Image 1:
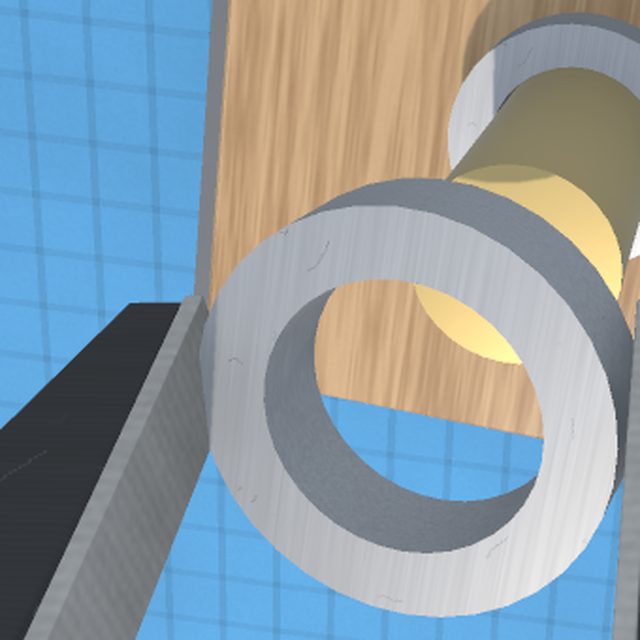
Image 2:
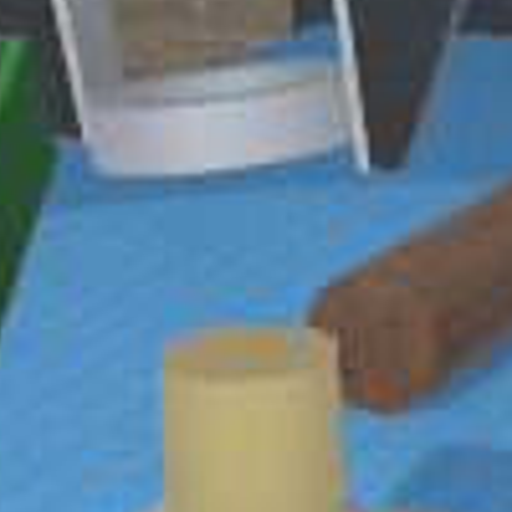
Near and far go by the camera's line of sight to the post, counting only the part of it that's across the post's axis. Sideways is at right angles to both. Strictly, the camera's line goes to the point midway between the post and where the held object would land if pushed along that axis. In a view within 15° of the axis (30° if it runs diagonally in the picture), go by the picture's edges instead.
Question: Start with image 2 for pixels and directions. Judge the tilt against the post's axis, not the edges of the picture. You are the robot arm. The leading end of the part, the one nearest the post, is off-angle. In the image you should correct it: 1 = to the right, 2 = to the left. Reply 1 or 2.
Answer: 2
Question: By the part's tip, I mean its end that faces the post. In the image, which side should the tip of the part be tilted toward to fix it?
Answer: Left
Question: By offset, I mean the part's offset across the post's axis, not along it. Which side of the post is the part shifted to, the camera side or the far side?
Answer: The far side, 1 mm.
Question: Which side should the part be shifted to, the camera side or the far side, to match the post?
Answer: The camera side, 1 mm.
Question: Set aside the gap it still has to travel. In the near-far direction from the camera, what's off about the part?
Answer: It's too far from the camera.
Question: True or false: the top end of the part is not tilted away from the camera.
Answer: False
